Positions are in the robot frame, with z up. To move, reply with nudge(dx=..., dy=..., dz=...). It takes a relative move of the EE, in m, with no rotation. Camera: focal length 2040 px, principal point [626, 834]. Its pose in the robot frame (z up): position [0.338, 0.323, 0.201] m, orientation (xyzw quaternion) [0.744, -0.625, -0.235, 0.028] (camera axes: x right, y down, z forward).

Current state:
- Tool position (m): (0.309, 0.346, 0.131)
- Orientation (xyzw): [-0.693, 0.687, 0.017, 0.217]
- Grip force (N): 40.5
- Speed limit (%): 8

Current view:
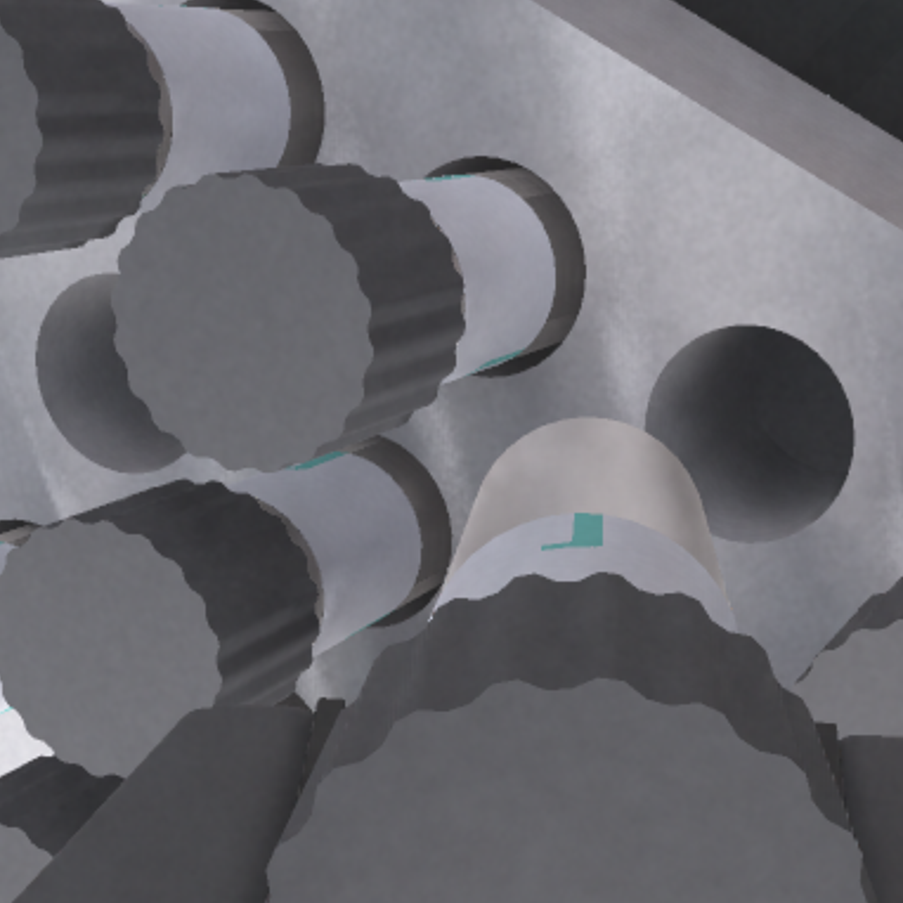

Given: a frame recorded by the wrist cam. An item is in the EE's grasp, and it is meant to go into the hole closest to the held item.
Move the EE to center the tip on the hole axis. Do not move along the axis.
nudge(dx=0.000, dy=0.000, dz=0.000)
